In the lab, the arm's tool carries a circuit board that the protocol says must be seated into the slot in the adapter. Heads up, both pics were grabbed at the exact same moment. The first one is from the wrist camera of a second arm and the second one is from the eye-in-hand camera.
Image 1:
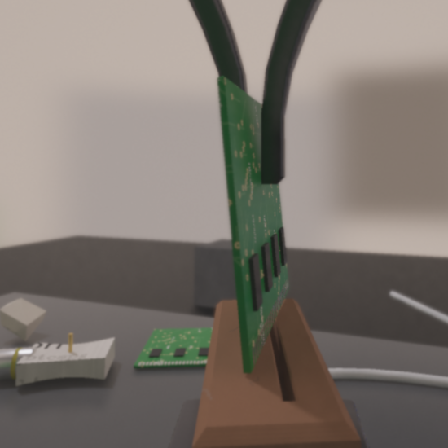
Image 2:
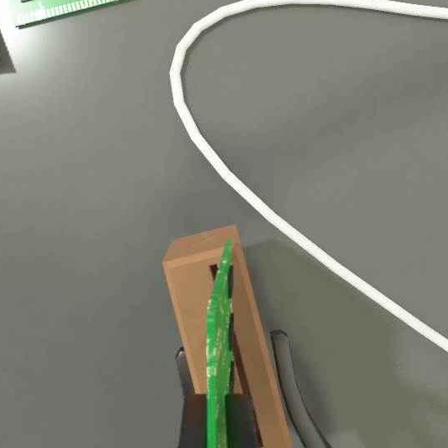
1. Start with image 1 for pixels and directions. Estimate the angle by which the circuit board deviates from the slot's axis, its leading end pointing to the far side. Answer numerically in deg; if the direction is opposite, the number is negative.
0

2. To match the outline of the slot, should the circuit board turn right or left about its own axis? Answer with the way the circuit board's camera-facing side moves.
Right

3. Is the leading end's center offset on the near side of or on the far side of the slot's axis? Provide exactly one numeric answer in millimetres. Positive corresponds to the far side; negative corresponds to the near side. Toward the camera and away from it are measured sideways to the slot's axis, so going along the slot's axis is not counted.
+8.2

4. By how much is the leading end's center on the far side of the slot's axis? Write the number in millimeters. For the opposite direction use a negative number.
+8.2

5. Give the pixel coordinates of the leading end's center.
(272, 320)

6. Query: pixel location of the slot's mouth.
(275, 337)

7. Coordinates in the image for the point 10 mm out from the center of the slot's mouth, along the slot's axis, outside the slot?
(275, 294)

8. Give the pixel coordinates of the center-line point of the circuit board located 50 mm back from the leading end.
(254, 129)

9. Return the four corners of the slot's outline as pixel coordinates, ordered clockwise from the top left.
(263, 301), (271, 301), (296, 399), (283, 399)

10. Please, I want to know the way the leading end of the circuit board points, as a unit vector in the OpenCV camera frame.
[0.09, 0.99, -0.04]

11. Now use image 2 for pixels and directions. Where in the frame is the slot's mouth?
(236, 357)

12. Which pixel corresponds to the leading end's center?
(229, 333)

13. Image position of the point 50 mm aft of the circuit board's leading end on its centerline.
(216, 442)

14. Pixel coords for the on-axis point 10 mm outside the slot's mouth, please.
(238, 373)

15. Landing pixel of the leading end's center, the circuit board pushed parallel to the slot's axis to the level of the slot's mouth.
(229, 331)

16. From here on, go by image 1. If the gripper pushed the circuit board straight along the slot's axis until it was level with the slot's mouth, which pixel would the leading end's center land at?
(272, 325)

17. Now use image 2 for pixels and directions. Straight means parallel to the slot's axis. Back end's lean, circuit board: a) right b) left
b

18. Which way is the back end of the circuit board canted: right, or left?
It's canted left.
